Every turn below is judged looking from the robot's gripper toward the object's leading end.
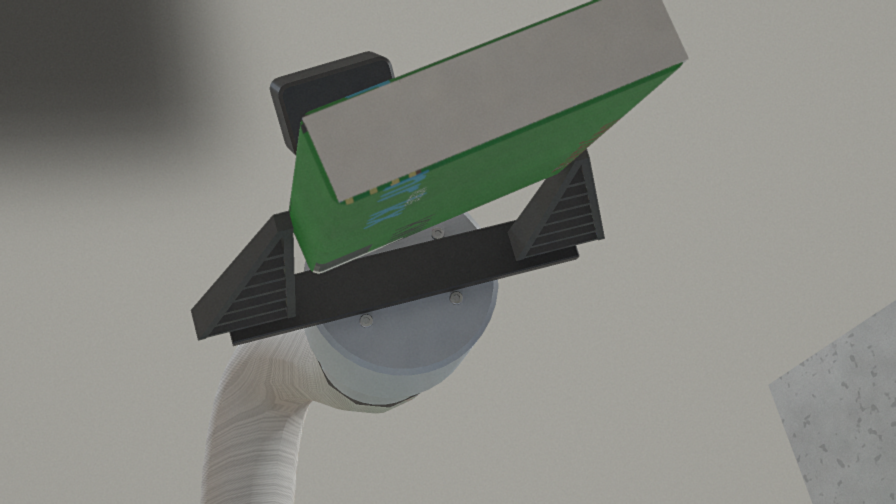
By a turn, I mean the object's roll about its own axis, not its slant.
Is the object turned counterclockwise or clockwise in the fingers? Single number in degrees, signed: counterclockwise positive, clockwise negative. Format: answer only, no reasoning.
-9

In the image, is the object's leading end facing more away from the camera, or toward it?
toward
